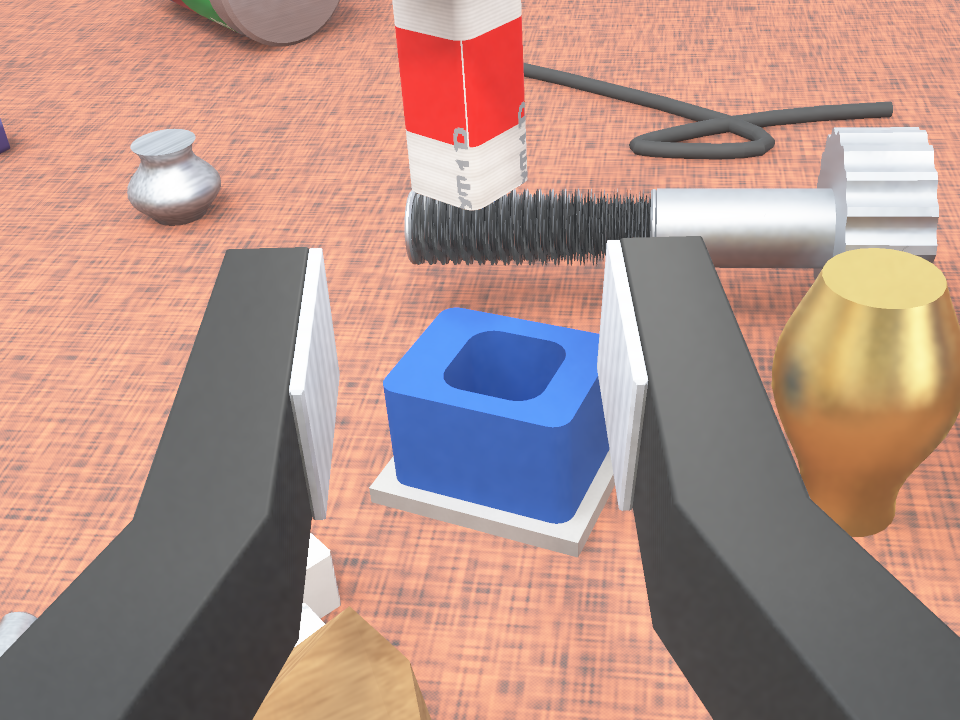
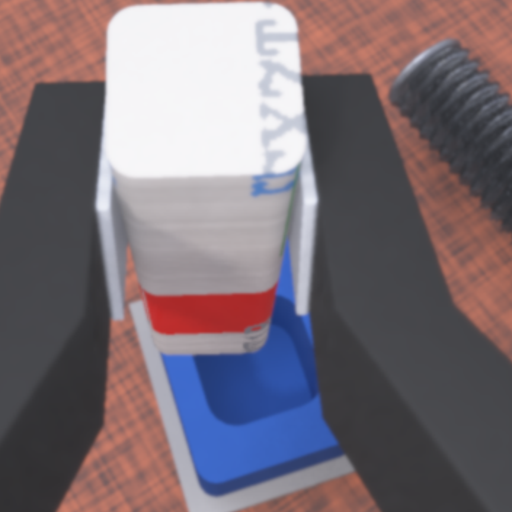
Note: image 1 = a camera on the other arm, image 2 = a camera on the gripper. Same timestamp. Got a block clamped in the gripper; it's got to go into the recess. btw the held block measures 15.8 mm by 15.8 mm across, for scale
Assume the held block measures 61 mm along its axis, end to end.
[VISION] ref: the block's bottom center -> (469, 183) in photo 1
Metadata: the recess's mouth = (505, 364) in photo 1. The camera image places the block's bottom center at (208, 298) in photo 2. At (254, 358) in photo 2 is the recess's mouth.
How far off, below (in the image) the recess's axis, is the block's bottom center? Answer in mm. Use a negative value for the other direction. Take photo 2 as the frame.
2

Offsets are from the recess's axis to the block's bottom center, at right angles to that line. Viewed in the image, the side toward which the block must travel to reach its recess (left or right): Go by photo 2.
Right

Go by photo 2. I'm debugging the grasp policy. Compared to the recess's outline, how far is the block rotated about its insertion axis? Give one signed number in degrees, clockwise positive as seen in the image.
16°

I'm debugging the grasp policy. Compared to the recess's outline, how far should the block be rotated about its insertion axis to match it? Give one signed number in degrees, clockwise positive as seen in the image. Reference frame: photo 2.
-16°

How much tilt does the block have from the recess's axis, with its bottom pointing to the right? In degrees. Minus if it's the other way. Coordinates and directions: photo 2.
0
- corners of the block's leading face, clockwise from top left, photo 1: (405, 189), (464, 156), (533, 177), (475, 213)
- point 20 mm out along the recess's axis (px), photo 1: (499, 279)
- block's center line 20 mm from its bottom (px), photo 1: (461, 72)
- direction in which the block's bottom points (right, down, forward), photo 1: [0.06, 0.81, 0.58]
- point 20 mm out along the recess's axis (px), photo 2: (259, 329)
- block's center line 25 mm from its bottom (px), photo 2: (207, 237)
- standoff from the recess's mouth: 44 mm
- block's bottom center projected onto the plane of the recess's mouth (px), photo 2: (210, 368)
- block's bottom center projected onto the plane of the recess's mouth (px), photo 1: (485, 386)
